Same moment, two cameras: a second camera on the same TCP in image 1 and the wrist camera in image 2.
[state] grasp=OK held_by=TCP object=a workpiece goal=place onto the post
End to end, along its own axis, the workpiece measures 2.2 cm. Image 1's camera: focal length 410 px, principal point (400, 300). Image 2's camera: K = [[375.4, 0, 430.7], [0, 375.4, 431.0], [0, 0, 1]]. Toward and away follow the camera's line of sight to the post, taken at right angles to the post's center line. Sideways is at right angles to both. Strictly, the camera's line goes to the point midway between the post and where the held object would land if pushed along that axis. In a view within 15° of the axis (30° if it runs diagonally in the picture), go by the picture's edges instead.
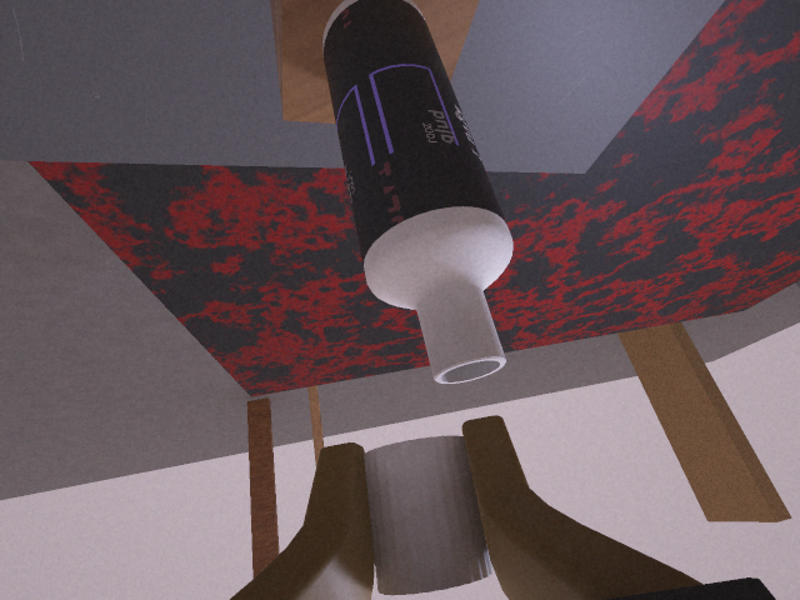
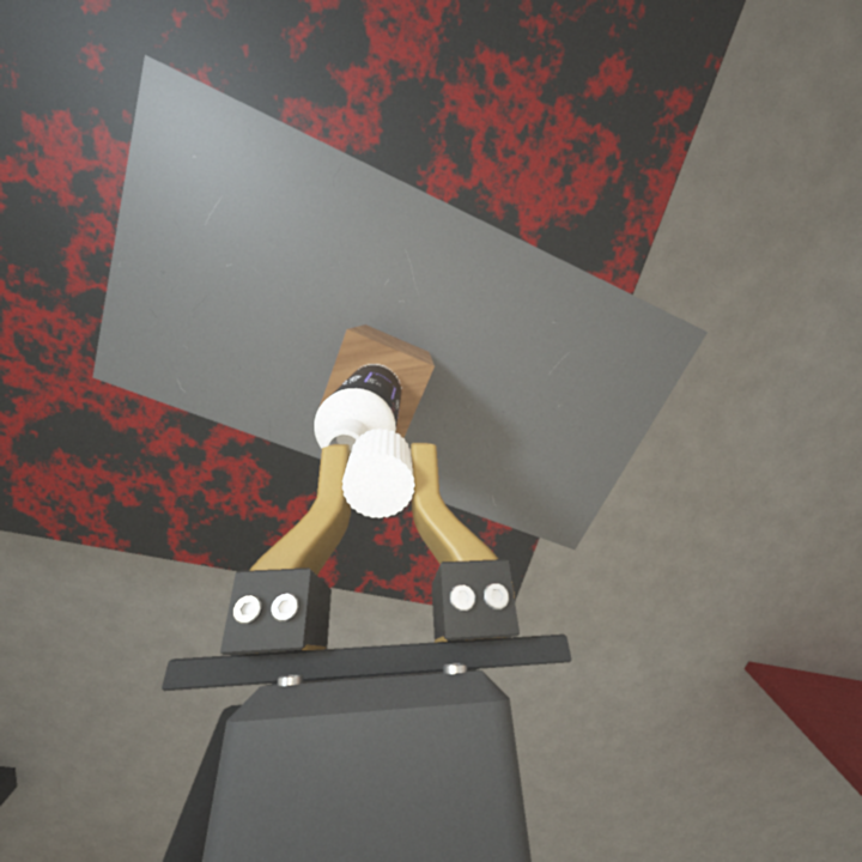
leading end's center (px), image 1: (414, 447)
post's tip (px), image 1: (470, 372)
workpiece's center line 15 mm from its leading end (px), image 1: (428, 534)
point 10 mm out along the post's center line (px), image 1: (484, 421)
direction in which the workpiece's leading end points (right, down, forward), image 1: [-0.15, -0.88, 0.46]
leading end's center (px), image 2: (381, 456)
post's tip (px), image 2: (344, 450)
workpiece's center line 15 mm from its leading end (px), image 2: (379, 476)
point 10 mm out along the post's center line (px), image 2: (339, 460)
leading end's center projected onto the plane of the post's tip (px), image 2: (384, 445)
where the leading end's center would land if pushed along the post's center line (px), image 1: (402, 390)
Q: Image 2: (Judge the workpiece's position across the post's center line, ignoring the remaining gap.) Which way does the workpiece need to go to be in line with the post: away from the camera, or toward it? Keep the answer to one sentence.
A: It needs to go away from the camera.
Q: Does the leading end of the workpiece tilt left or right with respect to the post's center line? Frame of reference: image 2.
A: left
